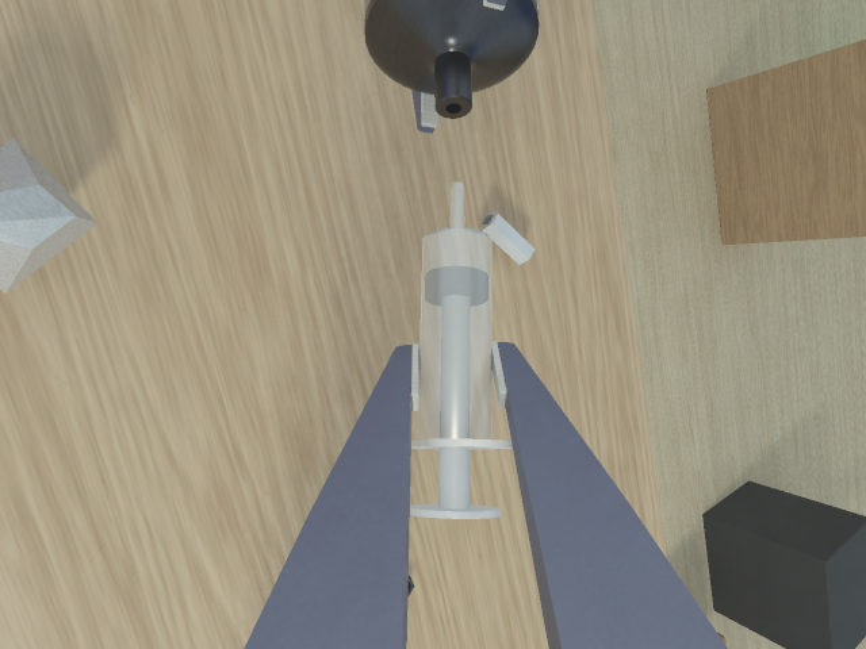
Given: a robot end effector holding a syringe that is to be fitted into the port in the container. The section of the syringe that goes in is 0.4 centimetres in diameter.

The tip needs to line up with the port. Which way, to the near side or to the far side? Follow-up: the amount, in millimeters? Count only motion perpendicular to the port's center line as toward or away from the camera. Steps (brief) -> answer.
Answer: Tip at x=457, y=184, port at x=453, y=108
Gap along the axis ≈ 22.1 mm
Pushed straight in, it lands at x=455, y=112
Its miss has a component of 4.0 px to the far side
Scale that way ≈ 2.21 px/mm
Offset = 4.0 / 2.21 = 1.8 mm
Final answer: 1.8 mm to the near side

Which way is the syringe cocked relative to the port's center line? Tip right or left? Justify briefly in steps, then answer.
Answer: Tip at x=457, y=184
50 mm back along its center line: x=455, y=369
If it were straight, that would be at x=463, y=369
The difference has a component of 8.2 px left
At about 4.06 px/mm, that's 8.2 / 4.06 = 2.0 mm
Its back end leans asin(2.0 / 50) = 2° that way, so its tip points right
Final answer: Right
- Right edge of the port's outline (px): x=461, y=108
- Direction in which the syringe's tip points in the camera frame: [0.02, -0.97, 0.24]
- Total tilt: 2°
